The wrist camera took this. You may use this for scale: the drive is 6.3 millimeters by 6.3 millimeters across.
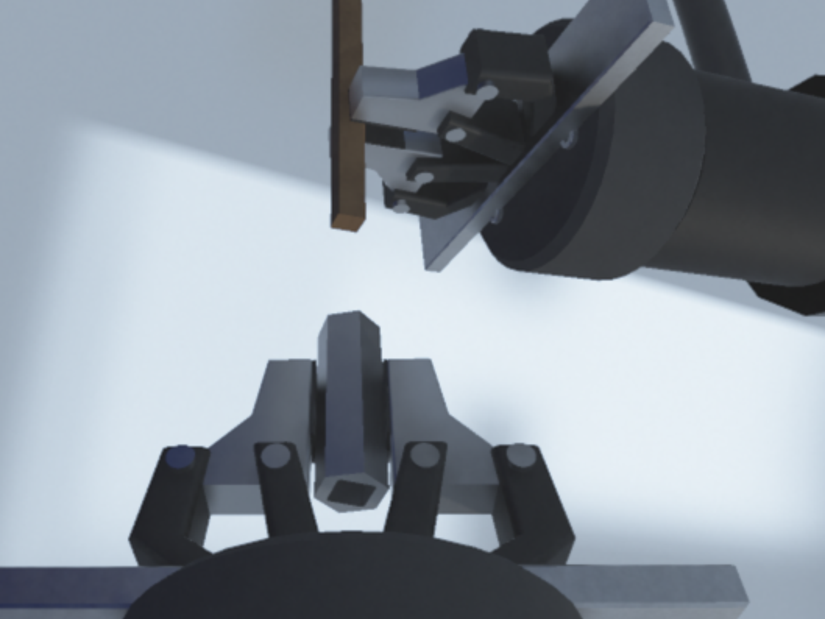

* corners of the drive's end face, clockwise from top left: (338,213), (367,218), (357,233), (329,228)
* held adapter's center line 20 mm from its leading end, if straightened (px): (349,427)
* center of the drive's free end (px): (348,223)
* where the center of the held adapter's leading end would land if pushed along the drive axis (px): (348,223)
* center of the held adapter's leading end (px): (348,330)
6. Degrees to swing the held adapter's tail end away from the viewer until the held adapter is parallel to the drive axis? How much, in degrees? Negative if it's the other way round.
20
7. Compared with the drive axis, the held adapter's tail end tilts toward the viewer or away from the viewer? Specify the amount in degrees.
toward, 20°
